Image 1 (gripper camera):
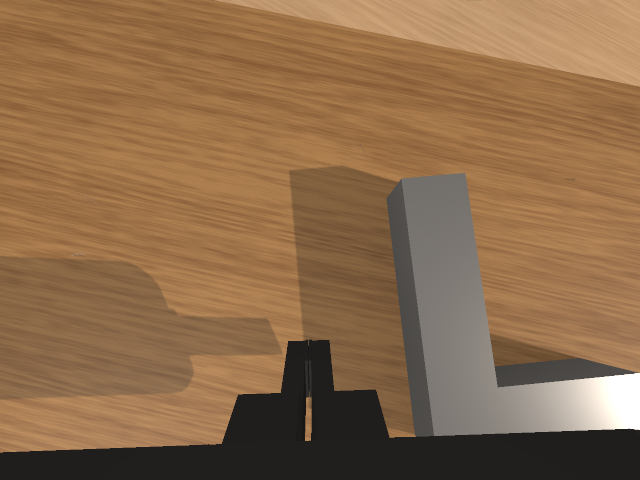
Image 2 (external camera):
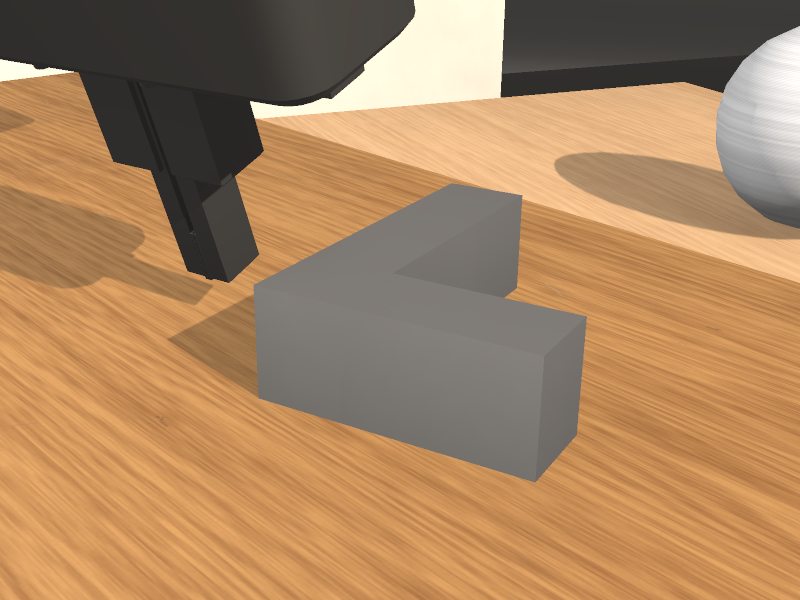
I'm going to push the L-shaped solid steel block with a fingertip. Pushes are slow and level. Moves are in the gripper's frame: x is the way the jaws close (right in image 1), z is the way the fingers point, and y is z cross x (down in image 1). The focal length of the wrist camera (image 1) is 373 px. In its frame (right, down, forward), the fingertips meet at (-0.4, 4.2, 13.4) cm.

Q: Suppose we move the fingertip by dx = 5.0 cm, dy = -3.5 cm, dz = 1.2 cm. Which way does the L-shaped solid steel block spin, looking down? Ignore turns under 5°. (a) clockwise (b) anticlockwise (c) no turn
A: a

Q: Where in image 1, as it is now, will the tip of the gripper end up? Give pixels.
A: (439, 248)

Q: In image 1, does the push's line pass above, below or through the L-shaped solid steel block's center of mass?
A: Above it

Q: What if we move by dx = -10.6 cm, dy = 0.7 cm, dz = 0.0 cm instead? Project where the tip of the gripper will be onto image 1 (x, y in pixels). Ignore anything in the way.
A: (15, 385)
